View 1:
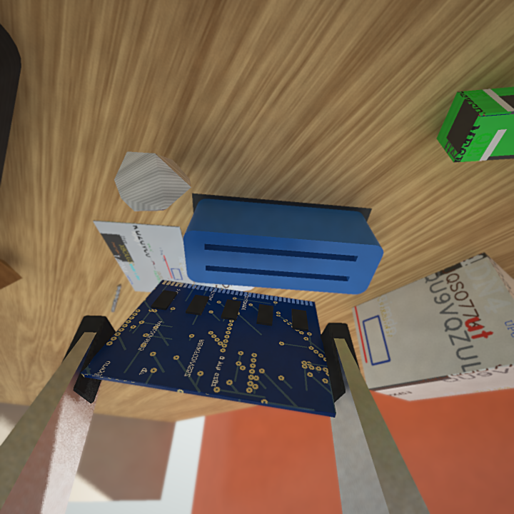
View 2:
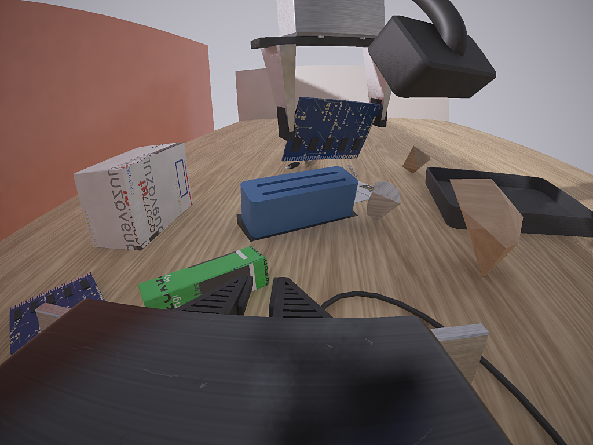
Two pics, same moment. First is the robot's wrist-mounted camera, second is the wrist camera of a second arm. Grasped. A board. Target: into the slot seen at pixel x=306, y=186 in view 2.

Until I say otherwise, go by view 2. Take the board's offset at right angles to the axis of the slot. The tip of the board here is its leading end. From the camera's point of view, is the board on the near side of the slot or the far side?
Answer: The far side.
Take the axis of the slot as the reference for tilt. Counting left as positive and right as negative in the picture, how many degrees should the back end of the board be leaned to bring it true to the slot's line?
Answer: 12°
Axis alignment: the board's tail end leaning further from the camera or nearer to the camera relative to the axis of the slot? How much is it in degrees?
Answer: nearer, 10°
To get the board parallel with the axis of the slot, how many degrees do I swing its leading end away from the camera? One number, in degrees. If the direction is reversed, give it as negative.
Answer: -10
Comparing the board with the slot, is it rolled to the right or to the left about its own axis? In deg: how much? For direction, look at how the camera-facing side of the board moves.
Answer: left, 1°
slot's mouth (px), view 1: [281, 252]
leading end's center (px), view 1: [237, 291]
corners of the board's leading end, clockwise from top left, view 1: [165, 279], [311, 301], [310, 303], [165, 282]
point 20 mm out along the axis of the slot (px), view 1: [283, 281]
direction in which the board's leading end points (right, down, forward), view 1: [0.09, -0.40, 0.91]
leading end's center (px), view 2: [321, 159]
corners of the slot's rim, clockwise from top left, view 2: [261, 193], [344, 178], [346, 180], [263, 195]
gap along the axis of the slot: 15 mm
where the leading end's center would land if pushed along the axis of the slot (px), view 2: [320, 174]
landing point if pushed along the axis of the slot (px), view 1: [239, 271]
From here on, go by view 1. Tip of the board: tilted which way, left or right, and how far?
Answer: 4° to the right
